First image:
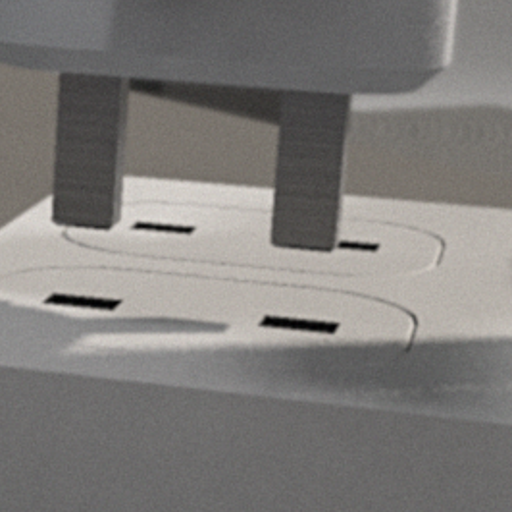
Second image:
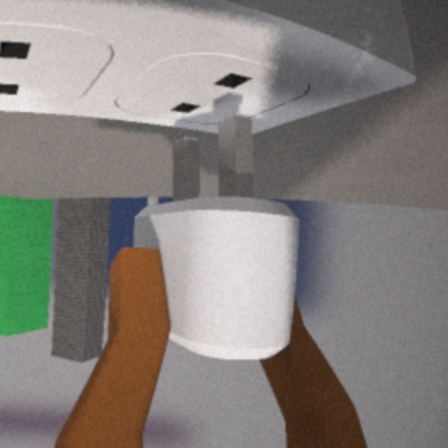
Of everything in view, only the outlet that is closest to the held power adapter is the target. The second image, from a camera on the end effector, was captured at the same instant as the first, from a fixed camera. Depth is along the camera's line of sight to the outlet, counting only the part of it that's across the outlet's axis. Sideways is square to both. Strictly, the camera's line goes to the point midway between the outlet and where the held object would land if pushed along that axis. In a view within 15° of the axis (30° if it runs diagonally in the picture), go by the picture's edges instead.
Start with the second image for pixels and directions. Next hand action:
It's lined up and straight, so slide it straight in.
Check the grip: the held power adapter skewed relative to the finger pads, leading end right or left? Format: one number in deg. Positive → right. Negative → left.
0
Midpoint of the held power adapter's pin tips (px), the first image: x=193, y=236
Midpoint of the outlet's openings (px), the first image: x=189, y=313
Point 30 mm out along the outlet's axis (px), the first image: x=209, y=11
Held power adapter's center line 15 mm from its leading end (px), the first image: x=204, y=85
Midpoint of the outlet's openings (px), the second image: x=206, y=95
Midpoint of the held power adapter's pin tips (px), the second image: x=207, y=130
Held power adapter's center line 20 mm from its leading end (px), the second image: x=207, y=223
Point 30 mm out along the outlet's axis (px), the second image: x=207, y=233
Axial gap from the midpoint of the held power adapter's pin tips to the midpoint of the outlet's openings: 7.8 mm
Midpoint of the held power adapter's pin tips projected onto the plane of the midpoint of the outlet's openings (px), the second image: x=206, y=95
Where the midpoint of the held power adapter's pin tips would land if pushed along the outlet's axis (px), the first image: x=188, y=312
